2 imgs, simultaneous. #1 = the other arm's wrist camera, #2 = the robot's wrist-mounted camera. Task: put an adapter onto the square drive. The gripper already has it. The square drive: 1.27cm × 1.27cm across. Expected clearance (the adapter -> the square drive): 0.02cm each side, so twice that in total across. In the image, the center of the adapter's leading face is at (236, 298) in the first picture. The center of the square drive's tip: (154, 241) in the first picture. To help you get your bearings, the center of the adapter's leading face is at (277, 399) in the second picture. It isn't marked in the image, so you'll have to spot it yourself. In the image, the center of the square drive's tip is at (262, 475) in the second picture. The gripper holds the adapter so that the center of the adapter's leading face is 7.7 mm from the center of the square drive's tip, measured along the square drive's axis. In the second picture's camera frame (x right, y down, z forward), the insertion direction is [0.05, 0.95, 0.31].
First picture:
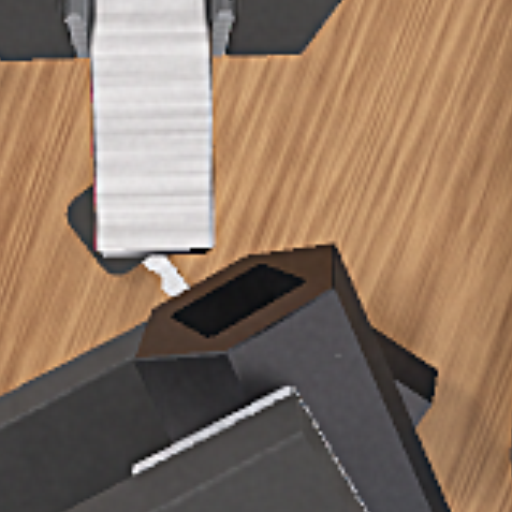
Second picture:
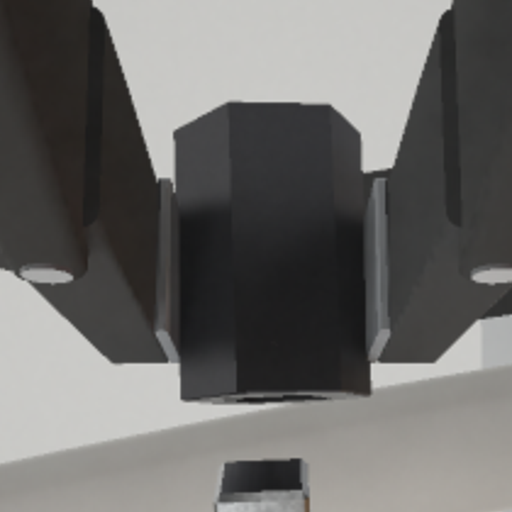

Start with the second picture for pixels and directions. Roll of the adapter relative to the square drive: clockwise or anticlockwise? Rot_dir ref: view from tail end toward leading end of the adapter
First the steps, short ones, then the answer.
Across its leading end, its midline runs from (202, 403) to (357, 394)
Matched to the square drive, that would run from (194, 402) to (361, 396)
So it's rolled about 21° clockwise
Final answer: clockwise

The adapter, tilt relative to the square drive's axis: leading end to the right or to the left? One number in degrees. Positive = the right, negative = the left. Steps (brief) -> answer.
Leading end at (277, 399)
30 mm back along its center line: (270, 193)
If it were straight, that would be at (265, 186)
The difference has a component of 5.5 px to the right
At about 7.18 px/mm, that's 5.5 / 7.18 = 0.8 mm
Its tail end leans asin(0.8 / 30) = 2° that way, so its leading end points to the left
Final answer: -2

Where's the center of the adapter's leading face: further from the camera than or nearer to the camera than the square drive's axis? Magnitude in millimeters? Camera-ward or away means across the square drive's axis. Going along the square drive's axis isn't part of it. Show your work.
The second picture: leading end at (277, 399), square drive at (262, 475)
The first picture: leading end at (236, 298), square drive at (154, 241)
Let g be the gap along the axis, d the offset away from the second picture's camera, and s the offset to the right in the second picture
s ≈ 2.8 mm
In the second picture it looks 10.7 mm out along the axis: 0.92 g + 0.4 d = 10.7
In the first picture it looks 9.1 mm across the axis (right is positive): 1.0 d + 0.04 s = 9.1
Solving: g = 7.7 mm, d = 9.0 mm
Final answer: further, 9.0 mm

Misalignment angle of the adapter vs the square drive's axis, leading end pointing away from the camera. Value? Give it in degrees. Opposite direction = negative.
-23

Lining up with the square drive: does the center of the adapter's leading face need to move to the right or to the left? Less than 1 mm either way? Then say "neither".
left

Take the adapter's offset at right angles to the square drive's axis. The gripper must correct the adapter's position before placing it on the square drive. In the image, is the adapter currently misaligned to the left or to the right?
To the right
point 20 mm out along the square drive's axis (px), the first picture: (158, 411)
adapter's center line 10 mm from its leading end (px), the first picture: (270, 374)
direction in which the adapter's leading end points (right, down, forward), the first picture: [-0.40, -0.90, -0.18]
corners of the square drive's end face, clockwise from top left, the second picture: (225, 461), (301, 458), (301, 490), (219, 493)
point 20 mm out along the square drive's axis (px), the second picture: (253, 334)
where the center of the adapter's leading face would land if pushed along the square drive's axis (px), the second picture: (280, 449)
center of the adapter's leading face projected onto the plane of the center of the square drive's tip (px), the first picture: (235, 233)

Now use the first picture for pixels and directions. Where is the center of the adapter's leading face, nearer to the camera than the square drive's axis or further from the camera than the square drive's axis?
further
